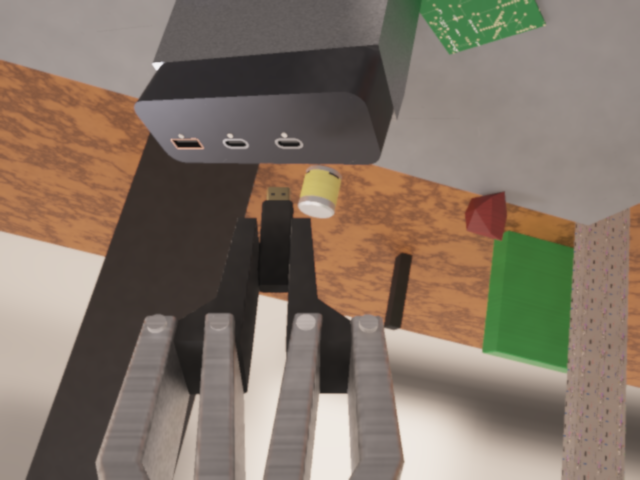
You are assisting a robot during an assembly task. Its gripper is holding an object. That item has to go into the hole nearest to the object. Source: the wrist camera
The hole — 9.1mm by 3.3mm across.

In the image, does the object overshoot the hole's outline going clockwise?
Yes.
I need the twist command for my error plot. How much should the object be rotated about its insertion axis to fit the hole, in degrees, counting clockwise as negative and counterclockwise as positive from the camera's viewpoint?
18.6°
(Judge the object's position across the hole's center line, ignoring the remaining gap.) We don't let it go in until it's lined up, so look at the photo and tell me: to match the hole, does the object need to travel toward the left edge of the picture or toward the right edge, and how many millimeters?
Toward the left edge, 3 mm
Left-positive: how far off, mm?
-3 mm
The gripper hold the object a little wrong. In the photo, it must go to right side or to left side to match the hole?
Left side
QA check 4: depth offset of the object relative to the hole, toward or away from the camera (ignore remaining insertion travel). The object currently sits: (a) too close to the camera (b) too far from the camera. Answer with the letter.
b
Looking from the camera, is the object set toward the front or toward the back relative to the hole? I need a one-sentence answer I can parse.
It is set toward the back.
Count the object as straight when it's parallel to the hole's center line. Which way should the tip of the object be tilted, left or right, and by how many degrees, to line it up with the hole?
Right, 15.6 degrees
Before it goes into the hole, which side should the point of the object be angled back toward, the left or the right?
It should be angled back toward the right.
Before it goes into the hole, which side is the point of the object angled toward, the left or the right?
It's angled toward the left.
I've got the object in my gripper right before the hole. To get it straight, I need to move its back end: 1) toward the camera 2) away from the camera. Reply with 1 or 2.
2
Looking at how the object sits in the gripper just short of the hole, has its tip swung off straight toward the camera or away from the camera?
Its tip has swung 5.0° away from the camera.
